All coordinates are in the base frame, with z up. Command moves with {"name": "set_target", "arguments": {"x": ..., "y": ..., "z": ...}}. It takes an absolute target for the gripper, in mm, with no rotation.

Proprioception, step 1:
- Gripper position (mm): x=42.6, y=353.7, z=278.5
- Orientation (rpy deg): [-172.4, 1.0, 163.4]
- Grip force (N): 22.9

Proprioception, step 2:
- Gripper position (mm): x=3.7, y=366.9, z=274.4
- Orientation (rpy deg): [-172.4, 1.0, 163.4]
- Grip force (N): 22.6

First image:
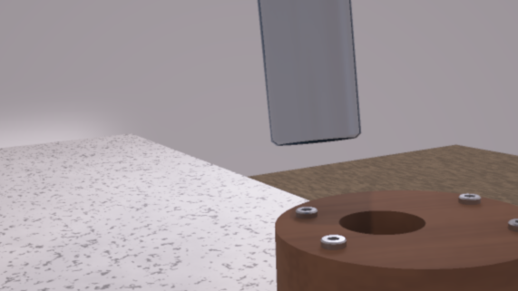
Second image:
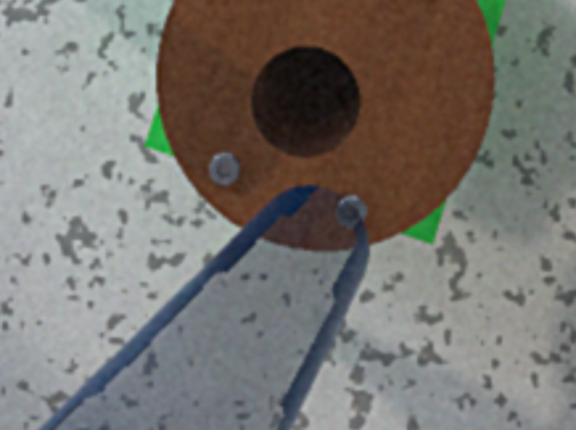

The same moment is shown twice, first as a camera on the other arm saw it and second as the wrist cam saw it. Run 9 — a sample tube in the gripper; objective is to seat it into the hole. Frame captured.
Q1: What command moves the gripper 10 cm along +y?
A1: {"name": "set_target", "arguments": {"x": 3.7, "y": 466.9, "z": 274.4}}

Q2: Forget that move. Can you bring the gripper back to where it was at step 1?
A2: {"name": "set_target", "arguments": {"x": 42.6, "y": 353.7, "z": 278.5}}
